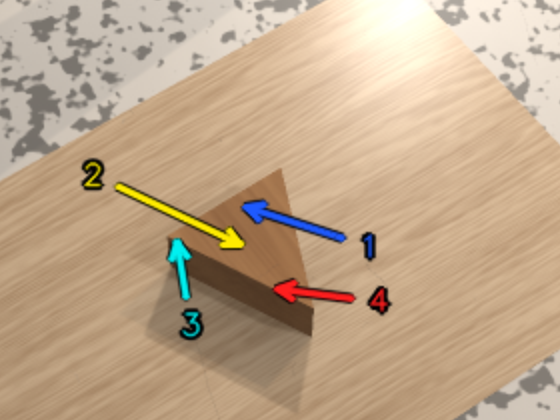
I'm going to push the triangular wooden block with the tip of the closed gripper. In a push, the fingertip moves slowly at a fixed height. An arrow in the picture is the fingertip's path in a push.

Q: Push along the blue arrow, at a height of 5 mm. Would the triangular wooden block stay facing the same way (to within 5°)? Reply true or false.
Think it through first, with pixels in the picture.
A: The push goes from (341, 237) to (246, 207).
In the picture, it goes mostly left.
The center of mass is at (253, 251). Projected to the push's height, it's at (254, 260).
The push's line passes above the center of mass.
Pushing left, above the center of mass, turns it counterclockwise.
Answer: false
